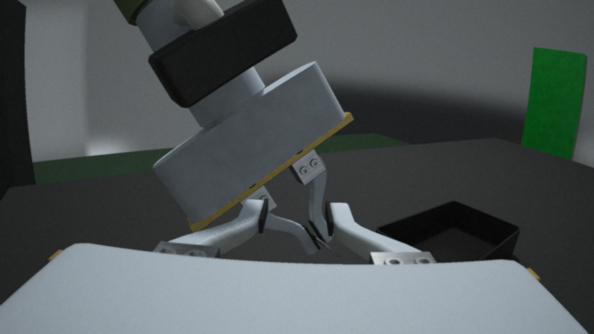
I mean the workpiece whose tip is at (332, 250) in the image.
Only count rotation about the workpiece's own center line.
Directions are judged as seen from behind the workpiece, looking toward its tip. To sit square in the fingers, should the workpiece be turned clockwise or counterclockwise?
Counterclockwise
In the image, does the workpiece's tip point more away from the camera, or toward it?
Toward
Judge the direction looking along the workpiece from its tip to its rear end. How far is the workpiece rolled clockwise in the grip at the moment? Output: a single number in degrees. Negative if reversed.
-14
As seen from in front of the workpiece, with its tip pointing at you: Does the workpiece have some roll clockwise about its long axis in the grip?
No
